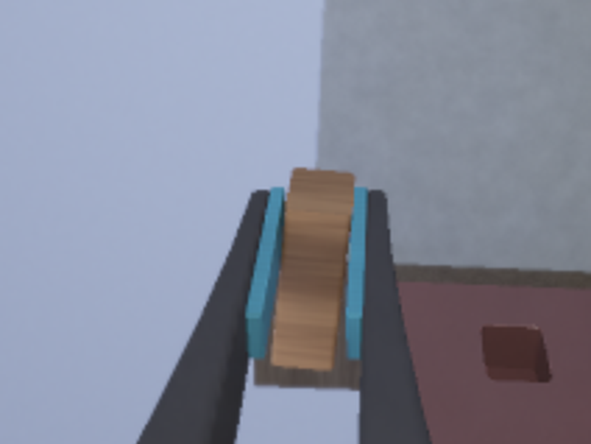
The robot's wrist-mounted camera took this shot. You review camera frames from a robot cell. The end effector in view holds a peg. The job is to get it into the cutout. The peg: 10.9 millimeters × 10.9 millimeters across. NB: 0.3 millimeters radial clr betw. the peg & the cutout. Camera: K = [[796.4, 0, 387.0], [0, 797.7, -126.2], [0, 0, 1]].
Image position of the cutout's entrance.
(515, 352)
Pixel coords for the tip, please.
(305, 341)
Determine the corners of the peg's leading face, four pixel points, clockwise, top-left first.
(278, 313), (337, 319), (333, 371), (270, 365)
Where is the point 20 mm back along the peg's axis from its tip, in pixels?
(315, 248)
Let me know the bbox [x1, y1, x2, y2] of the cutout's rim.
[480, 324, 553, 381]
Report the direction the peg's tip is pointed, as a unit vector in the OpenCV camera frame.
[-0.11, 0.96, 0.27]
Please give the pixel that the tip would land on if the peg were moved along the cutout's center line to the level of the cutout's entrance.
(304, 351)
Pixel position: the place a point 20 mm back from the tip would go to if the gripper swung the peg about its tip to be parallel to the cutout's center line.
(307, 249)
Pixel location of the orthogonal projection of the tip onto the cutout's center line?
(516, 342)
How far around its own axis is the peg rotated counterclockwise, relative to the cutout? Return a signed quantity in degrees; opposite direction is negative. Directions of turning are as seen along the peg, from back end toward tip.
0
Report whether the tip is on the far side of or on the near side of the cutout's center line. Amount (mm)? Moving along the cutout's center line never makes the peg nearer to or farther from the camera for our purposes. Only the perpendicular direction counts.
near side, 5.4 mm
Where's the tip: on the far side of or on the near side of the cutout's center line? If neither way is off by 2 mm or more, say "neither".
near side
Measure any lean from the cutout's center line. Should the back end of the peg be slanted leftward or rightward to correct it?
It should be slanted leftward.
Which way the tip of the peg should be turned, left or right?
It should be turned to the right.
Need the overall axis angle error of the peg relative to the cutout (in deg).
4°
